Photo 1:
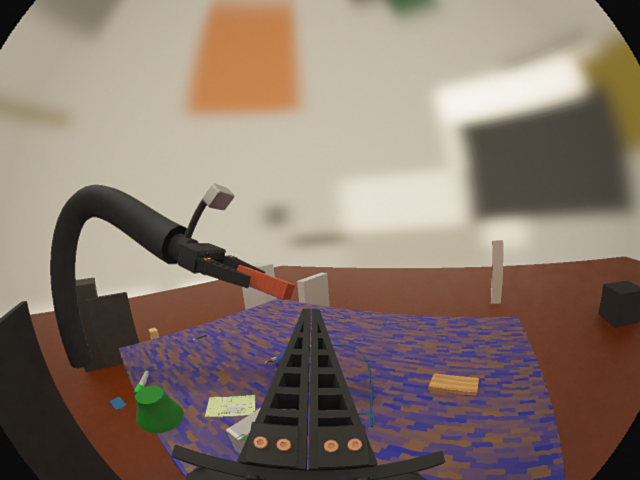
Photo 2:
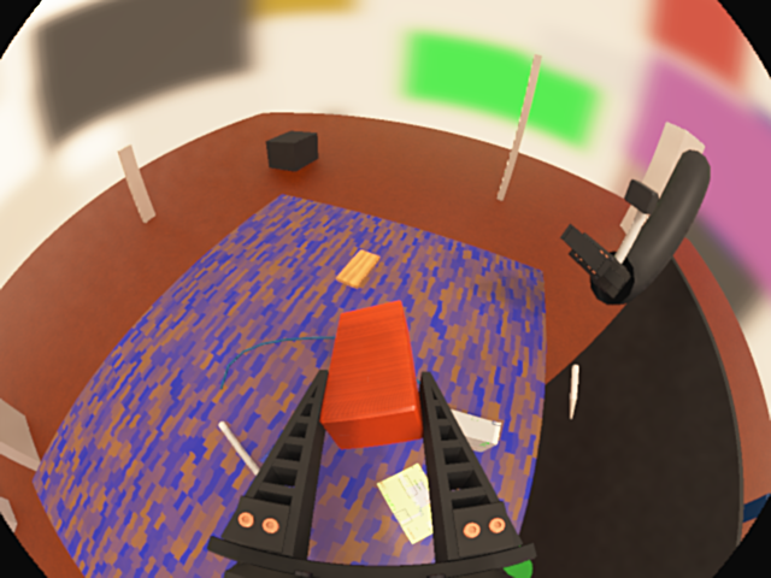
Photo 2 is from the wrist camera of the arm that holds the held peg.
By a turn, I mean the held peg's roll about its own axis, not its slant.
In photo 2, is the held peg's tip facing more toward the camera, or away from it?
Away

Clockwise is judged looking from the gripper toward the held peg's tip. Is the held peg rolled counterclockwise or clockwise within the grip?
Counterclockwise
